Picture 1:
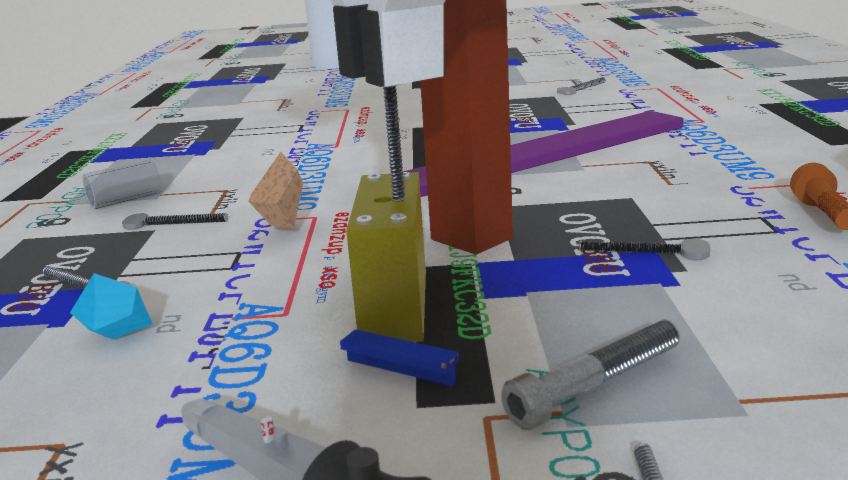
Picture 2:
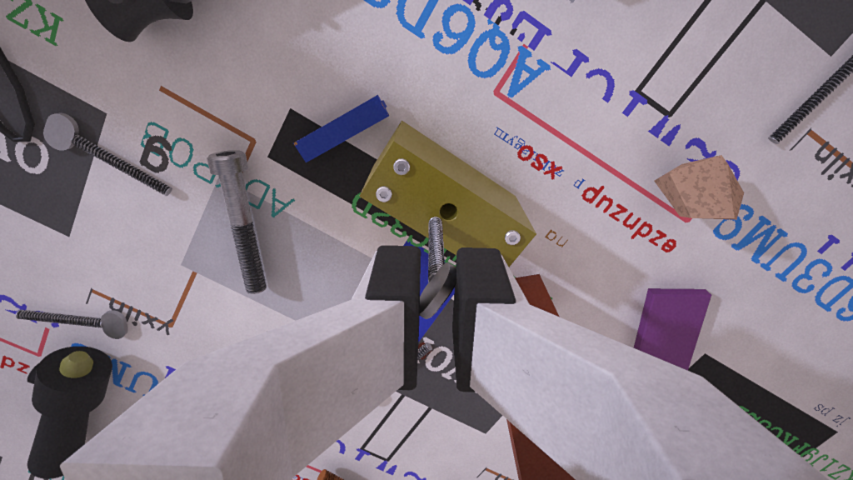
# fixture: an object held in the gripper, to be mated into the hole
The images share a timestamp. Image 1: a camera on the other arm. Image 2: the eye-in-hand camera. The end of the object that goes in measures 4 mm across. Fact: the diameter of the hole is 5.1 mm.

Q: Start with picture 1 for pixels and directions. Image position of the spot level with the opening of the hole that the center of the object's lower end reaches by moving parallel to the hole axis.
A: (398, 200)
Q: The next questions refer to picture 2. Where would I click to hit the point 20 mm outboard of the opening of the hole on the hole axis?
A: (451, 240)
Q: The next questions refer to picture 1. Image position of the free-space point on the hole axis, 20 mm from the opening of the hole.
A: (377, 134)
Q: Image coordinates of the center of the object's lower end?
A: (398, 199)
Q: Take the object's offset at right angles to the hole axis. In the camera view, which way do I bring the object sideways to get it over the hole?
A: To the left
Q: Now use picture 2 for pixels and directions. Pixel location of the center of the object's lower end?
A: (435, 222)
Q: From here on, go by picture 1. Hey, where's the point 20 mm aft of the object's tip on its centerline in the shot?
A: (393, 134)
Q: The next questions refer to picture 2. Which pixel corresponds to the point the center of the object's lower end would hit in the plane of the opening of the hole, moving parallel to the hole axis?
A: (435, 222)
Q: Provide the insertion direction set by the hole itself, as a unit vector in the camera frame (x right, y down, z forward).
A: [0.01, -0.41, 0.91]
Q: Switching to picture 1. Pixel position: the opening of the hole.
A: (383, 199)
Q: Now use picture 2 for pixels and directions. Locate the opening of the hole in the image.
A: (448, 212)
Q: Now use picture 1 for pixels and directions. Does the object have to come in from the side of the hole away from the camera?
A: No
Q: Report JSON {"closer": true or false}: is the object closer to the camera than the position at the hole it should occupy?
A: {"closer": true}
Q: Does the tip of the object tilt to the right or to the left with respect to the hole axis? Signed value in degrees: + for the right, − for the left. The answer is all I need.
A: 0.0
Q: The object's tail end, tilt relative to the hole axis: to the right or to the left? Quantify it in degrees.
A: 0.0 deg
